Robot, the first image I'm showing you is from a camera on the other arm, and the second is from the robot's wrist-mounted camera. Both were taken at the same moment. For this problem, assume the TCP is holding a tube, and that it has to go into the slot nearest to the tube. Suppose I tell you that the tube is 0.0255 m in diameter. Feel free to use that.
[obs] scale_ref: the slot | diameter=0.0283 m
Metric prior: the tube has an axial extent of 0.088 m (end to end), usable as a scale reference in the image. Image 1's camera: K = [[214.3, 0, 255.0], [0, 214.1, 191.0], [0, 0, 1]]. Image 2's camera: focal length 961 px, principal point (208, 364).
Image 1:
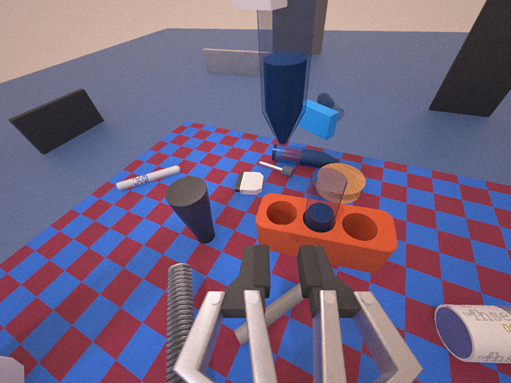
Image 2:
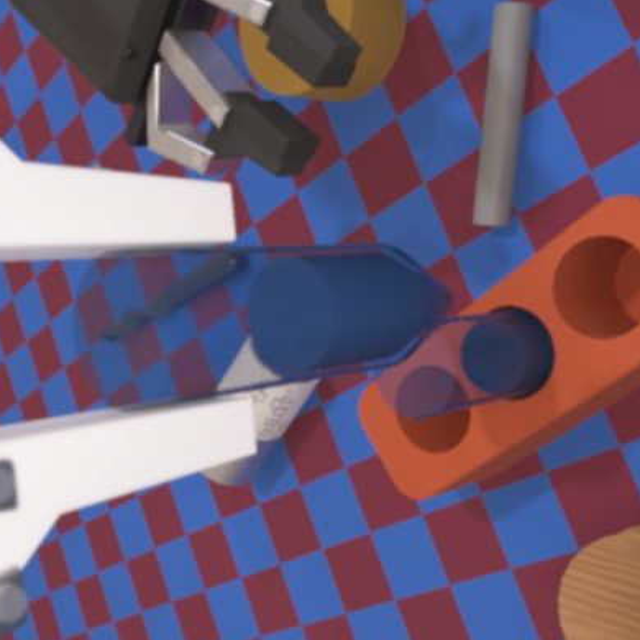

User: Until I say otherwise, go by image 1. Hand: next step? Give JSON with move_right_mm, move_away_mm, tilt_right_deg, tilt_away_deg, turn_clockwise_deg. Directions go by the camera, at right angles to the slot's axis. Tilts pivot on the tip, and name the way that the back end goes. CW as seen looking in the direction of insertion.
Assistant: {"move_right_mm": 0.7, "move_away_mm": 0.8, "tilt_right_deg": 0, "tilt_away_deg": 0, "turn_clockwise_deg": 0}

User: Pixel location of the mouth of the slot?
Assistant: (281, 212)

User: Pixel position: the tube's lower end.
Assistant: (282, 142)

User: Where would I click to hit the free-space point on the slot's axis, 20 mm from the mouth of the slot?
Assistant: (282, 198)

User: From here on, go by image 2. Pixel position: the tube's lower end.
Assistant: (441, 299)

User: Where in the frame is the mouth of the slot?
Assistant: (601, 287)

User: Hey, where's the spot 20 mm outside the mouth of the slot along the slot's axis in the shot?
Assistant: (566, 291)

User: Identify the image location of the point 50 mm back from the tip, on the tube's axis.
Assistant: (286, 315)

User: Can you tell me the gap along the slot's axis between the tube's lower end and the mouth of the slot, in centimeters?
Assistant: 7.65 cm

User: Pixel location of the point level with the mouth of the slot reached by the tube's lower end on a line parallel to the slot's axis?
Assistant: (601, 283)

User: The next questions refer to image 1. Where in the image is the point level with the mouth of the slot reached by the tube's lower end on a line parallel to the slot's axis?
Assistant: (280, 213)
